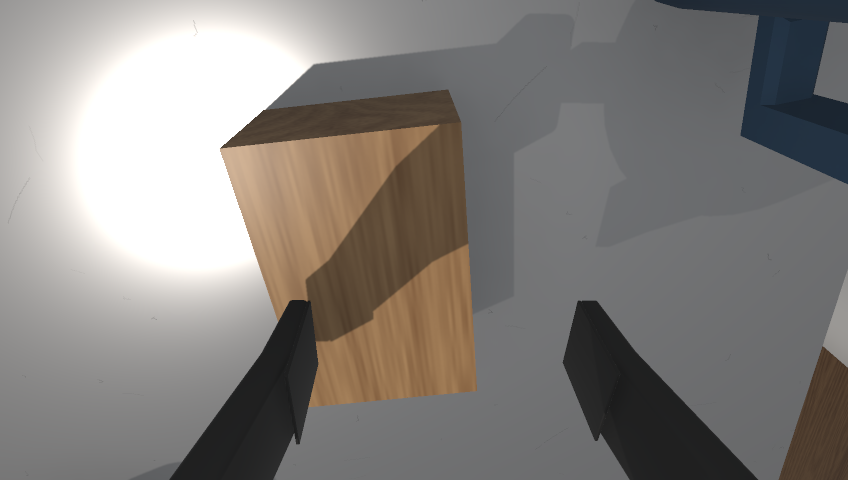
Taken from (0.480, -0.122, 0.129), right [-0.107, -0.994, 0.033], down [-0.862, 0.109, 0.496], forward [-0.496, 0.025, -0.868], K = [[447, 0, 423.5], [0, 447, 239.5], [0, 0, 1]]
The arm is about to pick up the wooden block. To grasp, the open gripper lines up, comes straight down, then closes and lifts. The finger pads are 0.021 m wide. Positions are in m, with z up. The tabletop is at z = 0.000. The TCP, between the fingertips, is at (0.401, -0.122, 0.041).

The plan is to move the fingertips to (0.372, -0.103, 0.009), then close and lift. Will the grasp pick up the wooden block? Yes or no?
Yes
